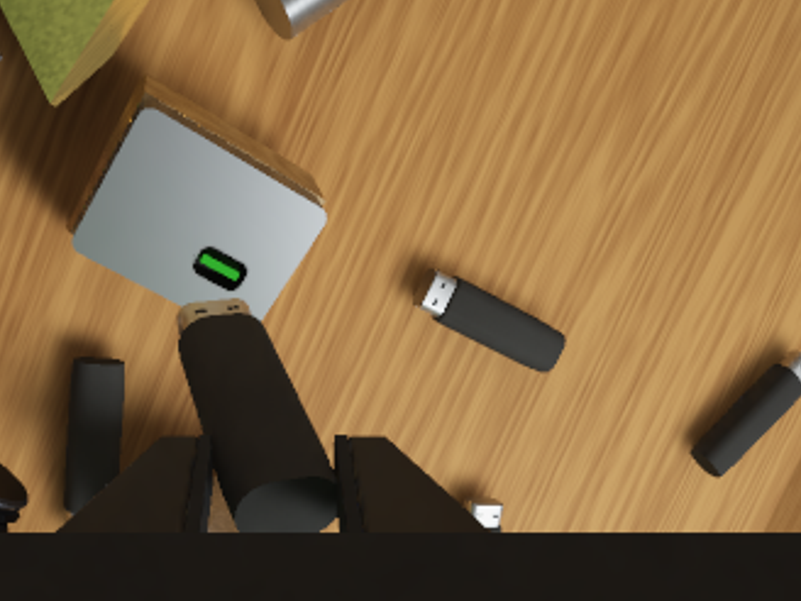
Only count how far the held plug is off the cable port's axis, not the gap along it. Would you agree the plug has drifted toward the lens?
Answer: Yes
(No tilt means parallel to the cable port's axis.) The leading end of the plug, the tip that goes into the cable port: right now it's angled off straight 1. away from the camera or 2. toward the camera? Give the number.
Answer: 2
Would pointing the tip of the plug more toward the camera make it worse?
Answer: Yes
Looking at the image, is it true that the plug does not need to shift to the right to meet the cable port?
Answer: No
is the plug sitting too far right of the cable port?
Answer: no
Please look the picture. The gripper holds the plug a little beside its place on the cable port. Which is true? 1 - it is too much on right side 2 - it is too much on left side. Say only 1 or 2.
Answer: 2
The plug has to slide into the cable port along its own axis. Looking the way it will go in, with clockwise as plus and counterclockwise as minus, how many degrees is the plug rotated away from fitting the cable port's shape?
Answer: -32.0°
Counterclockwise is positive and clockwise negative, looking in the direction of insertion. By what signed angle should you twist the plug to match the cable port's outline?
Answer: -32.0°
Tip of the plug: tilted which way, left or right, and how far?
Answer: 7.2° to the left
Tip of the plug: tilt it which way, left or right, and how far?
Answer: 7.2° to the right
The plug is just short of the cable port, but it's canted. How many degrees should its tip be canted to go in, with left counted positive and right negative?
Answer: -7.2°
